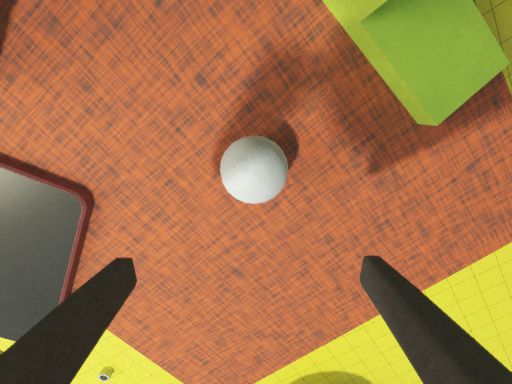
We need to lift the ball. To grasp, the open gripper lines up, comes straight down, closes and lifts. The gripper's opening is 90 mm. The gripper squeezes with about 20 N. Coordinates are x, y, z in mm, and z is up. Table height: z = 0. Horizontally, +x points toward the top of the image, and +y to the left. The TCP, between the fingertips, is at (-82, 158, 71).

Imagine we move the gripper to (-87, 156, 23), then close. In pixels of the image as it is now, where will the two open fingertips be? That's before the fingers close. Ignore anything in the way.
(178, 224) and (328, 223)

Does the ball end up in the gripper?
No

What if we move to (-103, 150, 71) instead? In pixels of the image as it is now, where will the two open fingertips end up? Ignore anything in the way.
(162, 309) and (372, 307)

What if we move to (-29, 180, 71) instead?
(33, 131) and (317, 131)
